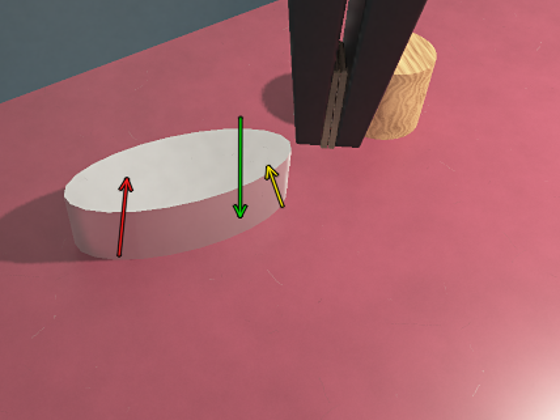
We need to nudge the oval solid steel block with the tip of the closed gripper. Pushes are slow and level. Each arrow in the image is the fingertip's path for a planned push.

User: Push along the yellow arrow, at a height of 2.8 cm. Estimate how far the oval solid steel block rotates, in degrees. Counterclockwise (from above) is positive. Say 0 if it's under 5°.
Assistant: 22
